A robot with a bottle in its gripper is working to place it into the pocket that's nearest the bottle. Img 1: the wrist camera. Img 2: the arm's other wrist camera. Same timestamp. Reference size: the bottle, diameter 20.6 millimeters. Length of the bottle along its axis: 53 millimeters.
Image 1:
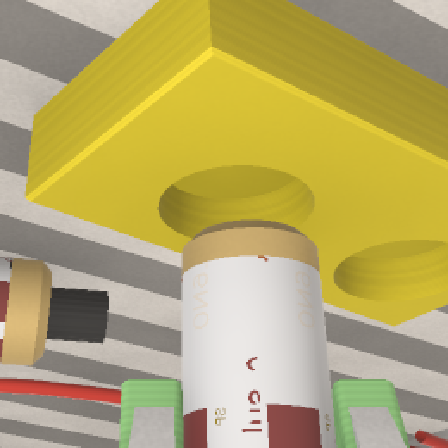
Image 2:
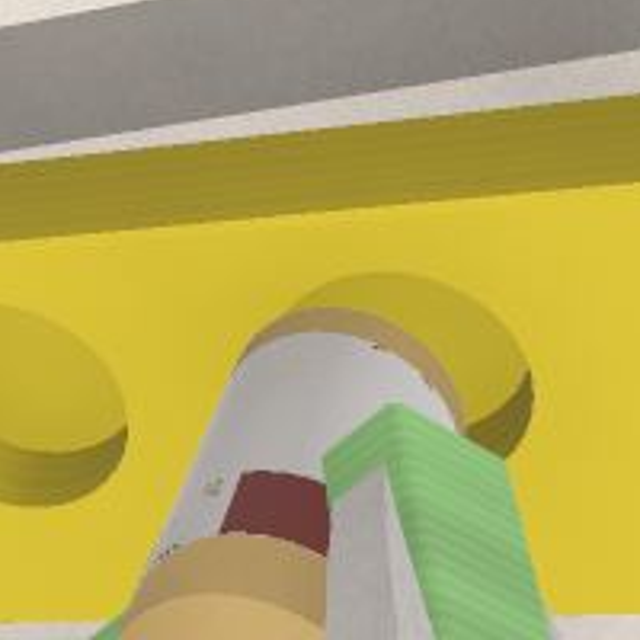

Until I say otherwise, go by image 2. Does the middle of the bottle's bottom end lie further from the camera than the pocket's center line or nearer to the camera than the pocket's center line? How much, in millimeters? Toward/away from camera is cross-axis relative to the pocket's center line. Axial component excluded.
Nearer, 0.4 mm
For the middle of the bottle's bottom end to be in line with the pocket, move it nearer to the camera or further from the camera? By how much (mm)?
Further, 0.4 mm
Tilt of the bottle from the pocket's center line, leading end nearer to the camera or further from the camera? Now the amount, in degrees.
Further, 5°
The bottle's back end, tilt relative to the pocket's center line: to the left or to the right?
Left
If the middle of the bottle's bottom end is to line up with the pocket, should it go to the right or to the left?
Right
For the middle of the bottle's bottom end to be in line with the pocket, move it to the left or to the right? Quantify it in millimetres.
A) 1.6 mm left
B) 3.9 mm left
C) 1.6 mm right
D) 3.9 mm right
D
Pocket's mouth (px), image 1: (235, 207)
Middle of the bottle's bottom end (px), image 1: (248, 240)
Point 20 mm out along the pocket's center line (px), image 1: (244, 335)
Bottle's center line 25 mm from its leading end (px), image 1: (257, 414)
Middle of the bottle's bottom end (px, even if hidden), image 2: (349, 400)
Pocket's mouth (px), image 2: (396, 385)
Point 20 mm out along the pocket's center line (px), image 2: (378, 545)
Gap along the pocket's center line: 3.8 mm
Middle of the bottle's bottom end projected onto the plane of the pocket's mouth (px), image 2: (353, 373)
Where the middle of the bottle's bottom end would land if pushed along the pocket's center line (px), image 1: (247, 217)
